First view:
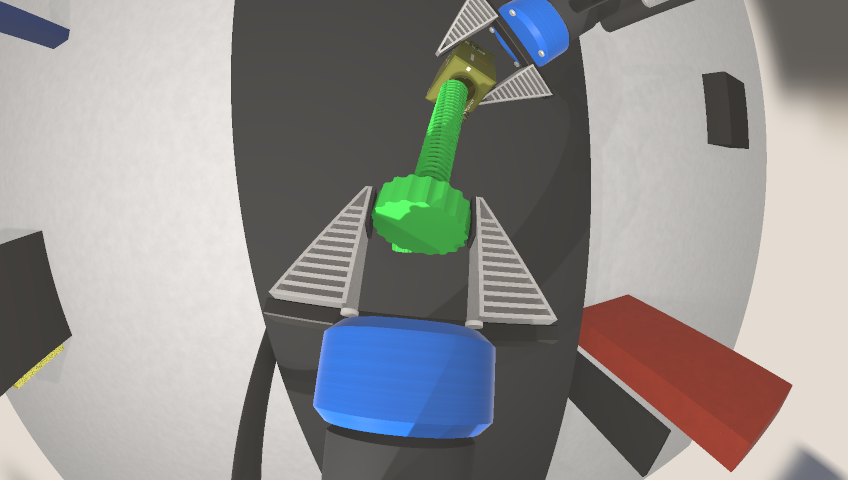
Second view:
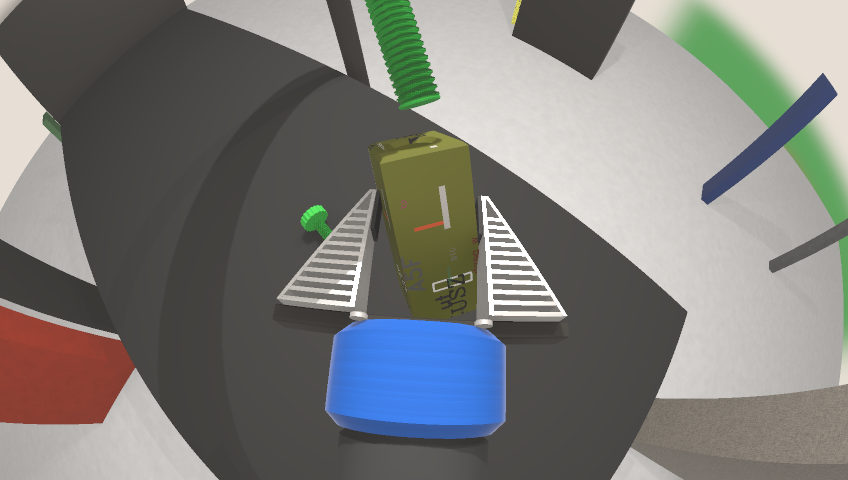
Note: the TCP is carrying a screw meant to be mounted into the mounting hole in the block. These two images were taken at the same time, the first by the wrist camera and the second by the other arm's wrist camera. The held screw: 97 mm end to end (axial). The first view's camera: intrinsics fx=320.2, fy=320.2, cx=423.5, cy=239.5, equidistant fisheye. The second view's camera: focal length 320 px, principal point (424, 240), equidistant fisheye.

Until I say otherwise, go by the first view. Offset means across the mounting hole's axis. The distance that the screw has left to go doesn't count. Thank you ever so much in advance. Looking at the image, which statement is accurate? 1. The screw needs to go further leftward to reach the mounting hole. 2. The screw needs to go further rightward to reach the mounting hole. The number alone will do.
2

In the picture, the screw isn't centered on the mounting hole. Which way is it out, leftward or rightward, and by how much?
Leftward, 4.3 mm

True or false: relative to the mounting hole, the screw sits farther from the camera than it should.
False

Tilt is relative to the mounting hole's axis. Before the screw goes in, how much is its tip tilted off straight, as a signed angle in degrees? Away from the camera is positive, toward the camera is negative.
-13°
